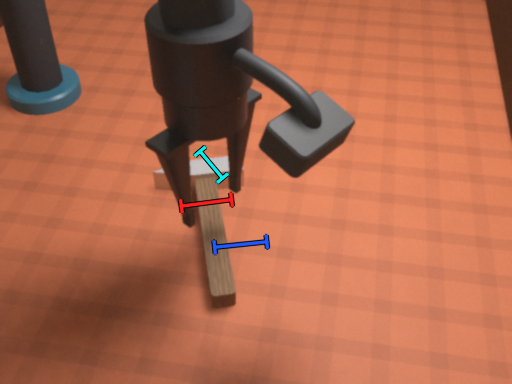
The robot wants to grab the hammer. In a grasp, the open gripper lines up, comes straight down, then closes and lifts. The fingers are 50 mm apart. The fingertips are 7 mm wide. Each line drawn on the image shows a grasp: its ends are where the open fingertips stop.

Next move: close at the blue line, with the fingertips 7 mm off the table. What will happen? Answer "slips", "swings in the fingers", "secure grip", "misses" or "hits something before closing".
hits something before closing
